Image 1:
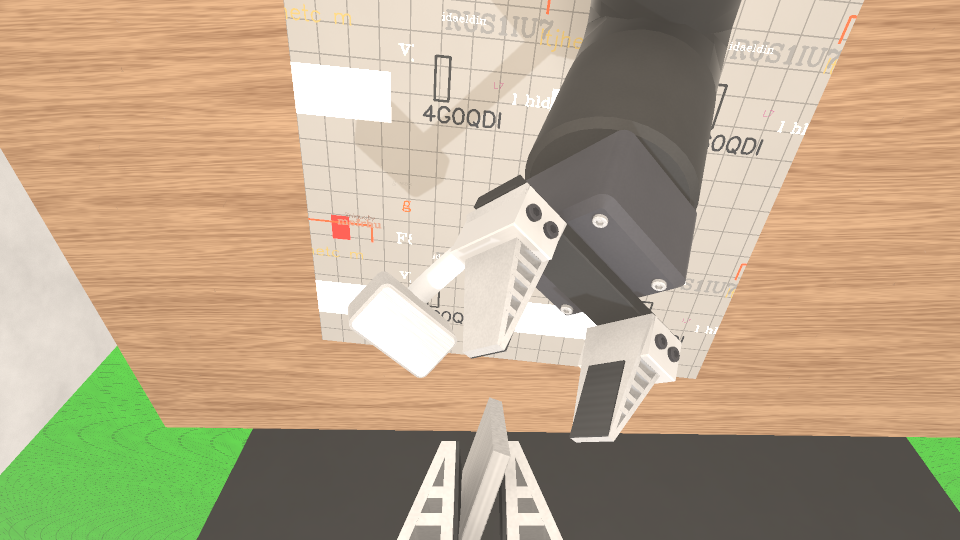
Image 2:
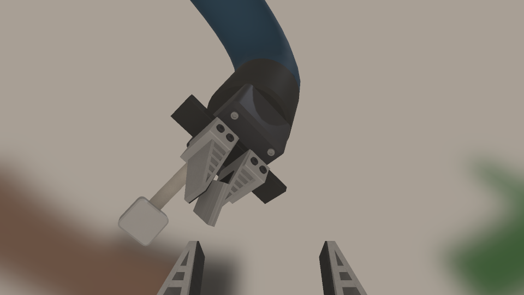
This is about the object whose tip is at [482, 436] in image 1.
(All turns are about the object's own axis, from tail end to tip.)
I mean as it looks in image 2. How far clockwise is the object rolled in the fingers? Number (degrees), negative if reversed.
-20
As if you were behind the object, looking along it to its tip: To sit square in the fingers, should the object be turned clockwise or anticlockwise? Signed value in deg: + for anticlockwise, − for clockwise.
20
